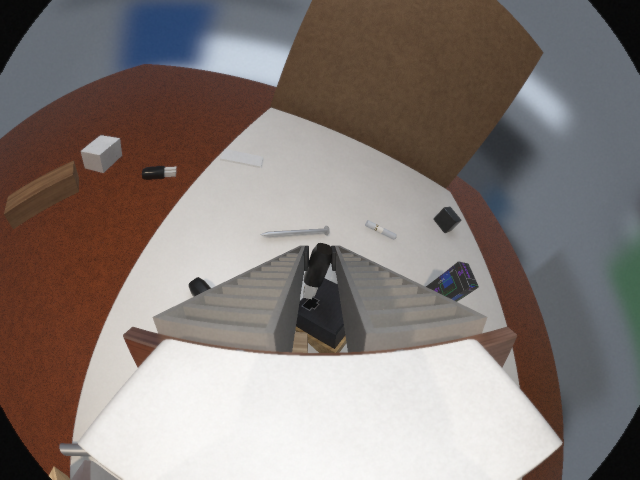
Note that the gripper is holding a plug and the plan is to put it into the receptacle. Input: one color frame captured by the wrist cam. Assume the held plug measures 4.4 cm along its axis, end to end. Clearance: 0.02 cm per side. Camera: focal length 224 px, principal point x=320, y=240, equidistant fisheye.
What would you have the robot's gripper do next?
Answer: Swing the plug's back end 16° to the left and 2° away from the viewer, pivoting on its tip. Twist it 35° clockwise, as seen from its back end. Move the plug 1.9 mm to the right and 3.3 mm toward the viewer. Then slide it straight in.
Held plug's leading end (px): x=307, y=293
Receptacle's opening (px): x=310, y=303
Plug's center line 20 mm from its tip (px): x=314, y=275
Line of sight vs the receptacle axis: 41°
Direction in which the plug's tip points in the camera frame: [-0.28, 0.80, 0.53]
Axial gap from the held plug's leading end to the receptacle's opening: 8.4 mm
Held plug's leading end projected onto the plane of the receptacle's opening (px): x=307, y=300
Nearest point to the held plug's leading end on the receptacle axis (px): x=310, y=296
